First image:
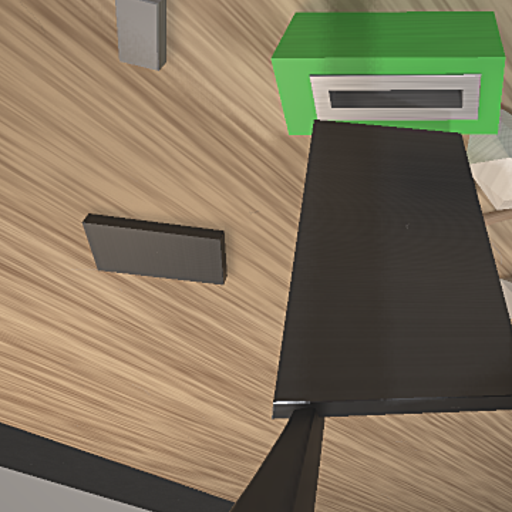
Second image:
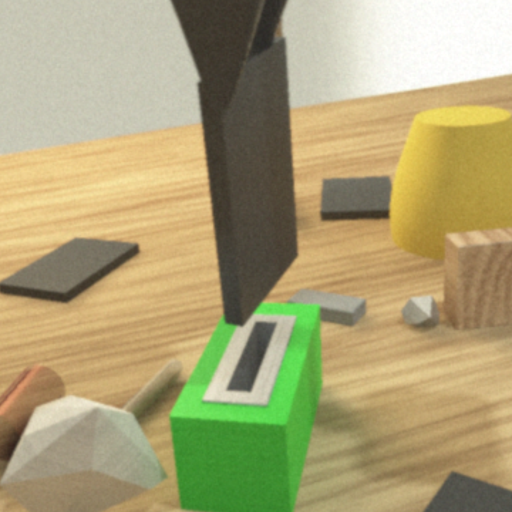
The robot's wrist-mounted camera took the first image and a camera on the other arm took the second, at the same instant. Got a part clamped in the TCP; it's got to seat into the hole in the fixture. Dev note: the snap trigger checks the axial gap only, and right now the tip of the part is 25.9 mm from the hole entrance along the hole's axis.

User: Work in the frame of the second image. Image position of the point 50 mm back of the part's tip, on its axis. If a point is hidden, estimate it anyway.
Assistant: (252, 153)
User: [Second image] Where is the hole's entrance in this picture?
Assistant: (253, 353)
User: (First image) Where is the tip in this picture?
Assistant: (388, 133)
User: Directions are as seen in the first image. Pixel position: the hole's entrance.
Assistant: (396, 99)
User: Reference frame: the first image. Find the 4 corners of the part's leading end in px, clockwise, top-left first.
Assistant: (313, 118), (461, 132), (456, 146), (312, 134)
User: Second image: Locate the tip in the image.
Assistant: (263, 288)
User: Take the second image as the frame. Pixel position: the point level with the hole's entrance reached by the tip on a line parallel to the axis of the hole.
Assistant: (268, 353)
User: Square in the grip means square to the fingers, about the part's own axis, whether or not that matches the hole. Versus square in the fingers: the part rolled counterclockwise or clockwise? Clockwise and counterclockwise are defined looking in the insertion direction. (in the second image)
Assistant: clockwise
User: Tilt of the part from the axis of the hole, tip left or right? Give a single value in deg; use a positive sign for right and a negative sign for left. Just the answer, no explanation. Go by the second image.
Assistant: 1.0
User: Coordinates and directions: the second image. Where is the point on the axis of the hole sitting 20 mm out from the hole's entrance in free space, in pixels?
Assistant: (249, 303)
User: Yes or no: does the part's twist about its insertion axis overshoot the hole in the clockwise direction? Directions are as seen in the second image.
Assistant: Yes
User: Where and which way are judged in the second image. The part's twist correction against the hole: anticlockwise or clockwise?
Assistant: The twist correction is anticlockwise.
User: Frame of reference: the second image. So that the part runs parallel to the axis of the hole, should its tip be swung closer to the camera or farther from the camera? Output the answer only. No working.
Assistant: closer
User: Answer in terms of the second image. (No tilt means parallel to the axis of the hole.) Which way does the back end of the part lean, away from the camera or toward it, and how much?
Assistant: Toward the camera, 6.7 degrees.
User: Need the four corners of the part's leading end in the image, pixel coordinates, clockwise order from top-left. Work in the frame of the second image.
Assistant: (281, 254), (298, 256), (243, 327), (224, 324)
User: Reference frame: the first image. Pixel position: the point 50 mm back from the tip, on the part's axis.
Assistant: (396, 266)
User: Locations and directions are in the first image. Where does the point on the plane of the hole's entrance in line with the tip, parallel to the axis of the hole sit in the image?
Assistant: (393, 88)
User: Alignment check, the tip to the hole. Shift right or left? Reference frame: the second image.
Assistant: left
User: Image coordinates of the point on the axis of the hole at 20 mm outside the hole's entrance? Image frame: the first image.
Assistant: (392, 133)
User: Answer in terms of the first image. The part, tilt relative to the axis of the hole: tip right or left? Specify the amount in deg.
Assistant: left, 6.6°
